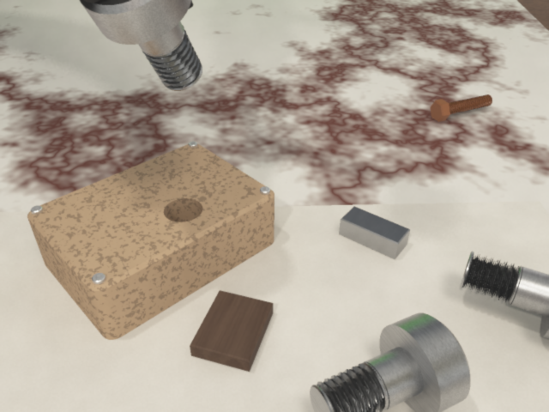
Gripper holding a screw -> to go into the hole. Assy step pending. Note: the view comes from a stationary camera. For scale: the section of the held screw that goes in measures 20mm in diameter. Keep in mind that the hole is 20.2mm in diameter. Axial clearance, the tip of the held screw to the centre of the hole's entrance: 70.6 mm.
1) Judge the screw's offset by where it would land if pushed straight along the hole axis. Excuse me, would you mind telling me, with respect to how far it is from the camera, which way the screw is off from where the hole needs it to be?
Too far from the camera

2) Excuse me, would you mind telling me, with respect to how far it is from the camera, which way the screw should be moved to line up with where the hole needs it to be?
Nearer the camera

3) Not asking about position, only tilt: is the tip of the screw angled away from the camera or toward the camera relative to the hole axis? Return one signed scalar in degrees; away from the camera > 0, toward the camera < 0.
25

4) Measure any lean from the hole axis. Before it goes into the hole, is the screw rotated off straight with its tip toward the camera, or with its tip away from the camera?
It's rotated with its tip away from the camera.

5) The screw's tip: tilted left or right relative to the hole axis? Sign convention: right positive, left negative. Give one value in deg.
17

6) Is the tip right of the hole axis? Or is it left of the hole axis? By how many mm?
Right, 7 mm

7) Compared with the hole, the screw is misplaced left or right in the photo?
Right
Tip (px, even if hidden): (182, 74)
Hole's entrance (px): (183, 209)
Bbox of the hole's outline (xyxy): [163, 198, 202, 222]
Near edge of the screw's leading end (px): (187, 88)
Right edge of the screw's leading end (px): (201, 68)
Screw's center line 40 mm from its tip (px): (144, 6)
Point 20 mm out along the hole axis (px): (179, 177)
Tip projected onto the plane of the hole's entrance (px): (196, 200)
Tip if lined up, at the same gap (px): (166, 81)
